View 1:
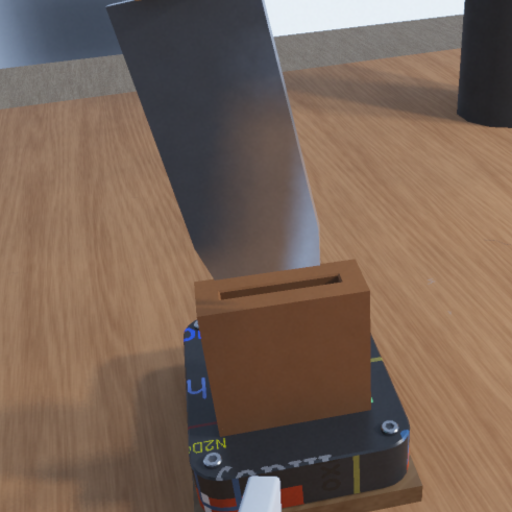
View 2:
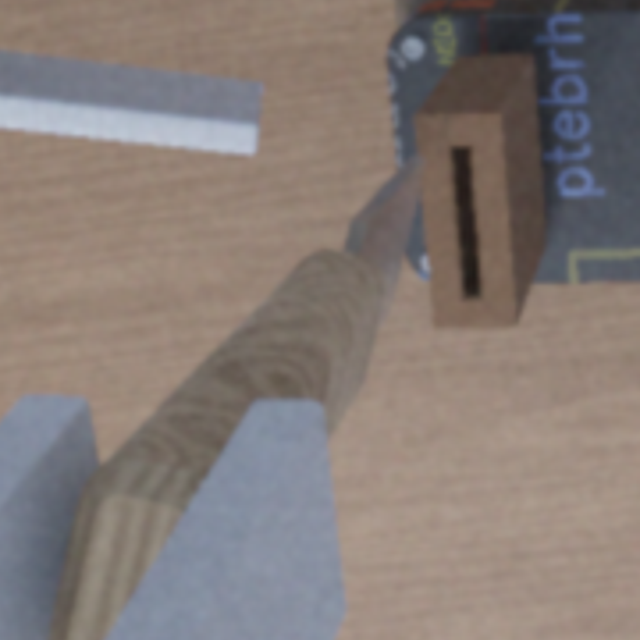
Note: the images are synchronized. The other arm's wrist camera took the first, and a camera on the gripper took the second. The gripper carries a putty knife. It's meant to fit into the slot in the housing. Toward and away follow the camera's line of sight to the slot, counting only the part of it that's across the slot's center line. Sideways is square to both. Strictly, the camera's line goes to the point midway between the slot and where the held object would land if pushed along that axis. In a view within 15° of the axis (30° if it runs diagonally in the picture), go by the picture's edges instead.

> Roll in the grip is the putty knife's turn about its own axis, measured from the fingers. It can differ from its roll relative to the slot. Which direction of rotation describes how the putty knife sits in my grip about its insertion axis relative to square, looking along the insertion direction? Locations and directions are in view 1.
Clockwise
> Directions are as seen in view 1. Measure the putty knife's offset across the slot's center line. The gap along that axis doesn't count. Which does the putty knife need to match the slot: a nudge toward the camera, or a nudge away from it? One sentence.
It needs a nudge away from the camera.
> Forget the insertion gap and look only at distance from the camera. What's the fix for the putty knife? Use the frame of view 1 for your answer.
Move it away from the camera.
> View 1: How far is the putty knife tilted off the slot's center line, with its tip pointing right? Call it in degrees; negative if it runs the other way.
9
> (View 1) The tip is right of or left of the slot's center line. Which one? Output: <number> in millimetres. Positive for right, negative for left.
-3
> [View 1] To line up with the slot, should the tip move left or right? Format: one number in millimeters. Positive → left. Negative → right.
-3
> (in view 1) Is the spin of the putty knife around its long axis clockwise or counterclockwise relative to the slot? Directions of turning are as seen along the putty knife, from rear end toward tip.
clockwise
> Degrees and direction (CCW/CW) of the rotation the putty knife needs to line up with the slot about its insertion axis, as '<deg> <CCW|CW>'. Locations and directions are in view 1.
16 CCW
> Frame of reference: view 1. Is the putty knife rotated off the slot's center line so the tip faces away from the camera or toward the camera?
toward
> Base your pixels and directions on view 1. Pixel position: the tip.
(266, 271)
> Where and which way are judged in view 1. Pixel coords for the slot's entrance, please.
(280, 286)
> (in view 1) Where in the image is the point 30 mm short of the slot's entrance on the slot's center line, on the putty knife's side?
(267, 157)
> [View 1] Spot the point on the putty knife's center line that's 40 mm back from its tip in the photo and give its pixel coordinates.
(206, 72)
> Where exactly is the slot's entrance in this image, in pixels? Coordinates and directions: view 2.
(466, 223)
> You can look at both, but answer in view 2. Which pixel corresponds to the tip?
(407, 226)
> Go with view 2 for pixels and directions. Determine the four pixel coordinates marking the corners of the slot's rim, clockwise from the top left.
(450, 146), (469, 145), (482, 298), (463, 298)
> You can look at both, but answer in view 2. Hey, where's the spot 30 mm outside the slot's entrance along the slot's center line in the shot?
(426, 300)
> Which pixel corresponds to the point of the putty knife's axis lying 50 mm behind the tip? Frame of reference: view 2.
(340, 313)
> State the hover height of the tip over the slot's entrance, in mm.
9 mm
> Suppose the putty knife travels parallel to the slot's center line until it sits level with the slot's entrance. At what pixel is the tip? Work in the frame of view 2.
(419, 206)
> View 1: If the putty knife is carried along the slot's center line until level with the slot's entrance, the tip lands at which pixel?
(270, 306)
